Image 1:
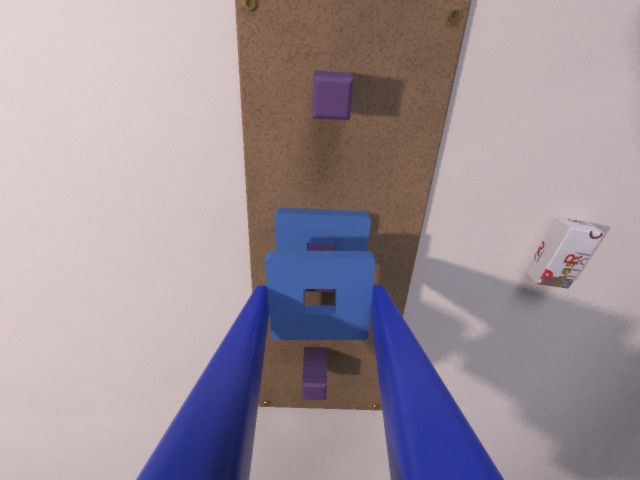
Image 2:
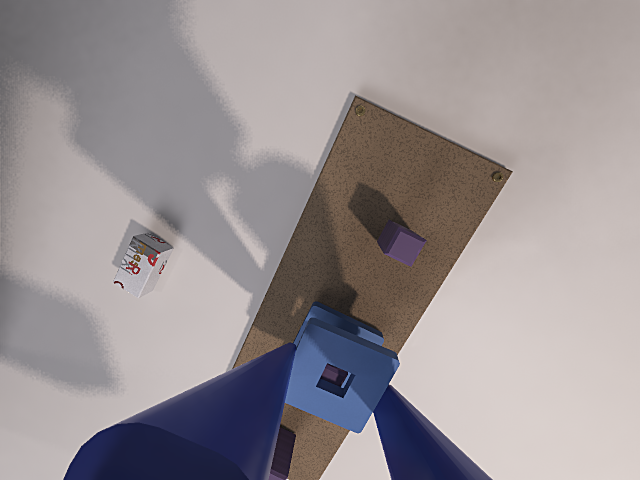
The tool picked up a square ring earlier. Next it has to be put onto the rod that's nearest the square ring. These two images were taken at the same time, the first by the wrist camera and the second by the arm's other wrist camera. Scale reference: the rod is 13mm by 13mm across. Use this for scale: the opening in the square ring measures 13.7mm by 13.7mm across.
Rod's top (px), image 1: [321, 281]
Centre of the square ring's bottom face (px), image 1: [319, 293]
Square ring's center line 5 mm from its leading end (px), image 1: [319, 300]
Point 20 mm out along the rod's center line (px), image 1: [321, 313]
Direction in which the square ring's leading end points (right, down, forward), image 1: [0.00, -0.49, 0.87]
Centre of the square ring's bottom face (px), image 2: [335, 371]
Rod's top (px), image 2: [330, 380]
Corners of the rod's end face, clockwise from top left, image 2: [324, 367], [344, 377], [335, 393], [315, 384]
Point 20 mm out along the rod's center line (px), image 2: [327, 417]
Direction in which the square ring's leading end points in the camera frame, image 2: [0.09, -0.21, 0.97]
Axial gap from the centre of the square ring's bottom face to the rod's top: 0.3 mm
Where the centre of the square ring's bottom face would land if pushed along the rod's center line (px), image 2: [335, 371]
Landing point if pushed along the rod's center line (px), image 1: [320, 293]
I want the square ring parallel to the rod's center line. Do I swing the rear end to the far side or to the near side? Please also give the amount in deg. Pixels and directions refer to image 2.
0°
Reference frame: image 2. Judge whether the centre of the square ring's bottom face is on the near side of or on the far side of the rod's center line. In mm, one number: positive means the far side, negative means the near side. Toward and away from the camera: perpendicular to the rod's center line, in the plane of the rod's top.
-5.6
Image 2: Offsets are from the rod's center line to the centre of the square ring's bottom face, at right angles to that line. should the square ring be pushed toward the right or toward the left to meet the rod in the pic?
toward the left
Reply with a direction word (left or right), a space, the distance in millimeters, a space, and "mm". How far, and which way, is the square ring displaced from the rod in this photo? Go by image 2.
right 2.5 mm
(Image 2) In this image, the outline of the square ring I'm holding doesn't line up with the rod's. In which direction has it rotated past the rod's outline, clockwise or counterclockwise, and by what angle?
Counterclockwise, 3°.
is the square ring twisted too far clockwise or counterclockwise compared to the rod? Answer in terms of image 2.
counterclockwise
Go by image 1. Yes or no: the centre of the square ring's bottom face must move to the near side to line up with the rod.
Yes
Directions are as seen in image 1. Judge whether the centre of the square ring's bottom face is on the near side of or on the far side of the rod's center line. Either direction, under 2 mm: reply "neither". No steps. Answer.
Far side
